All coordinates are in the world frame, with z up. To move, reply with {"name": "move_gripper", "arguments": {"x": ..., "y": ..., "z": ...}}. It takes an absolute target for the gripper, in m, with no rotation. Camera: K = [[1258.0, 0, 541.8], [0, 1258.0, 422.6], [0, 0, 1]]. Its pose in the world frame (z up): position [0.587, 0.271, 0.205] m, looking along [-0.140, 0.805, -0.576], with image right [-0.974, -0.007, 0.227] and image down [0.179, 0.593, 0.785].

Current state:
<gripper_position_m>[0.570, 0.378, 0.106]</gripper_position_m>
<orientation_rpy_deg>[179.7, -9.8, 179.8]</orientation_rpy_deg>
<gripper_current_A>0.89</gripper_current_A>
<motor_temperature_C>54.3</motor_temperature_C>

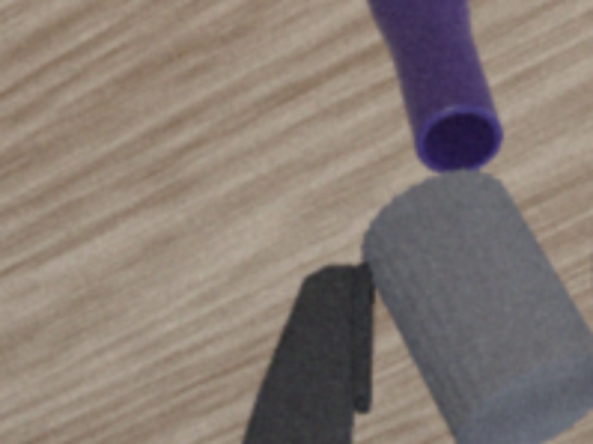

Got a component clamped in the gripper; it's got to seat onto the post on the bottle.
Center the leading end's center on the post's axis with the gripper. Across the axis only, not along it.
{"name": "move_gripper", "arguments": {"x": 0.563, "y": 0.384, "z": 0.106}}
